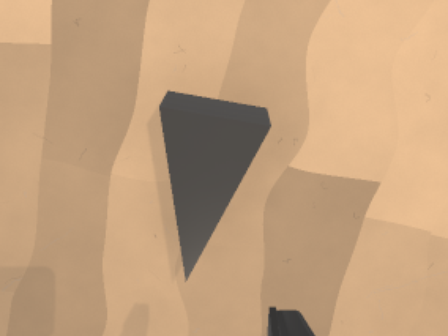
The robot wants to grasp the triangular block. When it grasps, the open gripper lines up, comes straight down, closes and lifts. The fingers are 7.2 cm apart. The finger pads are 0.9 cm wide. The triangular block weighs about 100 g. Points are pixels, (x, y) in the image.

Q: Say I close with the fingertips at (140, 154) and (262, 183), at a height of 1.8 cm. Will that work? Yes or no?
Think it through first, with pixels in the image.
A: Way in: clear.
The fingers overlap it by 2.1 cm from their tips.
Width at the pads: 3.8 cm
Once gripped, the pads press on it about 15° from head-on.
Weight: about 100 g
Center of mass: (206, 162), 0.5 cm horizontally from the middle of where it's gripped
The pads can hold that.
Answer: Yes
